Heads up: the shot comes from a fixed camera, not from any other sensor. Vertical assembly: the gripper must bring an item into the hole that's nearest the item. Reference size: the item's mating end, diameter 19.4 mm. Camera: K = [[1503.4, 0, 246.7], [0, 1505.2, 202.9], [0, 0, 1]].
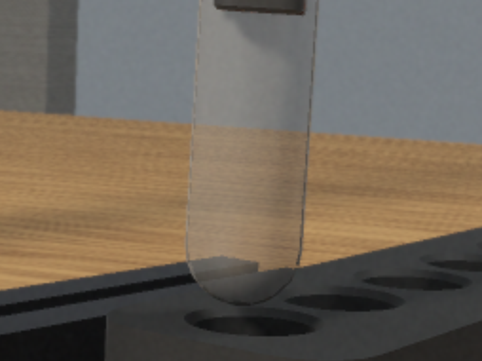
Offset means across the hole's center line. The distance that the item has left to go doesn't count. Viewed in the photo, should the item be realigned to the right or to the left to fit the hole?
Right
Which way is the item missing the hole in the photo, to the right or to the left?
It's missing it to the left.
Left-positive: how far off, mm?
2.5 mm
